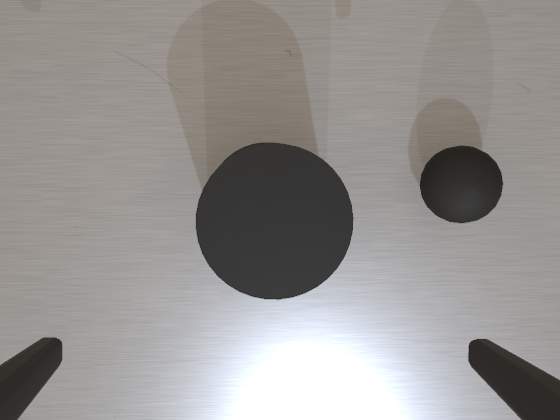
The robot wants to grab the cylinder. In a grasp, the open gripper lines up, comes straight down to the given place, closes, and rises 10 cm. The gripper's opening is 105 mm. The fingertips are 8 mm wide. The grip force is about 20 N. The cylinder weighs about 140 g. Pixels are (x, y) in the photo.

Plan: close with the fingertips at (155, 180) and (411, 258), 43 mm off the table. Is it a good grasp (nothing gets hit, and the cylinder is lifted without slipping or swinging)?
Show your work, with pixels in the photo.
Way in: clear.
The fingers overlap it by 21 mm from their tips.
Width at the pads: 55 mm
Once gripped, the pads press on it head-on.
Weight: about 140 g
Center of mass: (270, 210), 1 mm horizontally from the middle of where it's gripped
The pads can hold that.
Answer: Yes.
